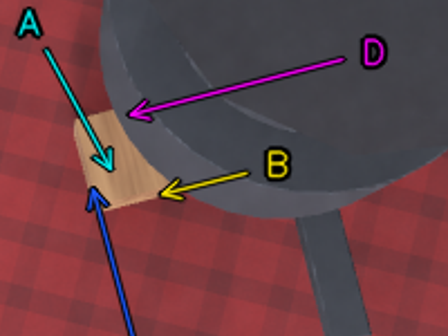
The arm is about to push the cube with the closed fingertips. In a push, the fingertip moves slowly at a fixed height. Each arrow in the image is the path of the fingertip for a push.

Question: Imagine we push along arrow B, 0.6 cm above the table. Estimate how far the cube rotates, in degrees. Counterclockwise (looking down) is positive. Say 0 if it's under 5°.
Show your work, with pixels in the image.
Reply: The push goes from (247, 173) to (162, 194).
In the image, it goes mostly left.
The center of mass is at (126, 157).
The push's line passes below the center of mass.
Pushing left, below the center of mass, turns it clockwise.
Answer: -21
